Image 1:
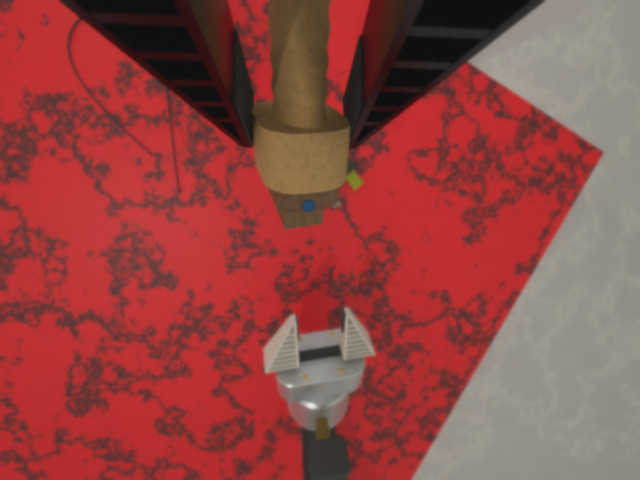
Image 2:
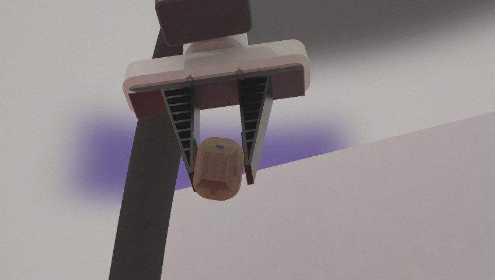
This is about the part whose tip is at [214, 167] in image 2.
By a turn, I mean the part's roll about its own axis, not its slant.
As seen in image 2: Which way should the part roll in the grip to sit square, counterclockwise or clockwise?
counterclockwise
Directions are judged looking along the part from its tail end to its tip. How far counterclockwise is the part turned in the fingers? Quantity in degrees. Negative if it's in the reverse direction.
15
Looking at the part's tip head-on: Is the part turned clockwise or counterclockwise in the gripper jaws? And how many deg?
15° clockwise
